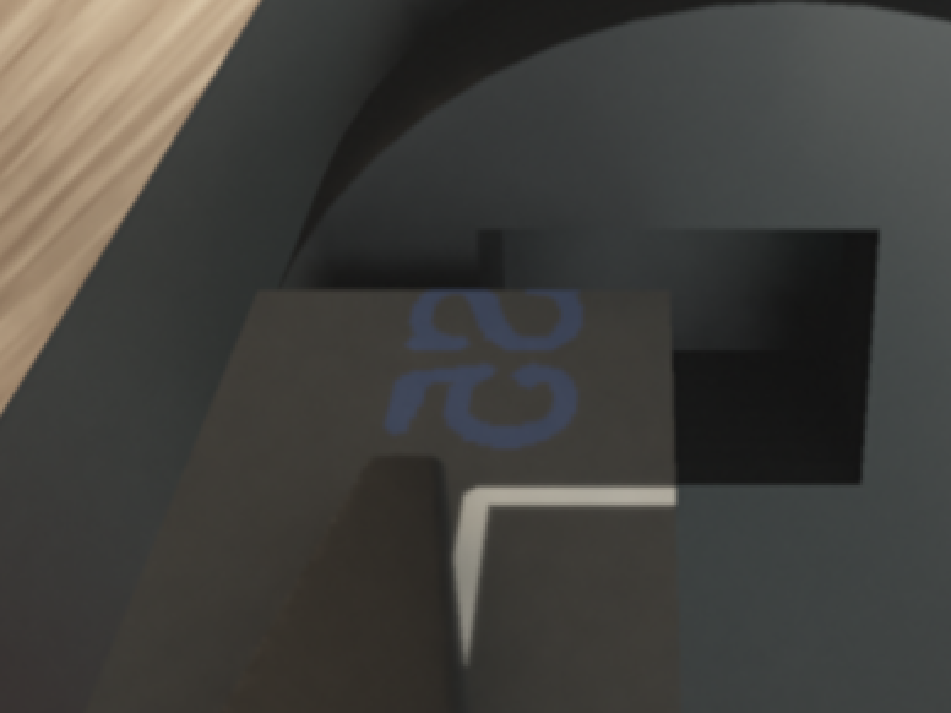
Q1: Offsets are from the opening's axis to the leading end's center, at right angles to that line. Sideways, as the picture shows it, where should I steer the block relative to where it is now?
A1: Further right

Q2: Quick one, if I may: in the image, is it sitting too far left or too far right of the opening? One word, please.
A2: left

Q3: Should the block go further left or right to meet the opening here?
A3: right

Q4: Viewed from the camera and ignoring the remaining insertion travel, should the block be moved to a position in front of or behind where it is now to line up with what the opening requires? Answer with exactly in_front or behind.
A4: in_front

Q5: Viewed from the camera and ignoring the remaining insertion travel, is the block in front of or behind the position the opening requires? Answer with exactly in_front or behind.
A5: behind

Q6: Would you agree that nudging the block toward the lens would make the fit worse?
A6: No
